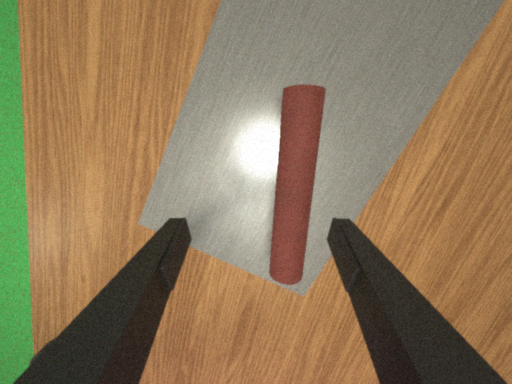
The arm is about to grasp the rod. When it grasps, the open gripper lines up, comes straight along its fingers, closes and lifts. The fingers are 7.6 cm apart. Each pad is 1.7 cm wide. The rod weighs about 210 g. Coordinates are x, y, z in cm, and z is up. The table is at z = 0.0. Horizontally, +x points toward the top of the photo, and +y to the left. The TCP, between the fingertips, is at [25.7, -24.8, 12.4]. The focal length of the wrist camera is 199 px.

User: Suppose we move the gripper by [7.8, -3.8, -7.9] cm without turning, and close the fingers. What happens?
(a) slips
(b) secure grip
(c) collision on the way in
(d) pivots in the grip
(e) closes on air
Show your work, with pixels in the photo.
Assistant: Open fingertips: [259, 101] and [352, 100]
Their height above the table: 4.5 cm
Way in: clear.
Between the pads: nothing. They close 0.4 cm short of it.
Answer: e
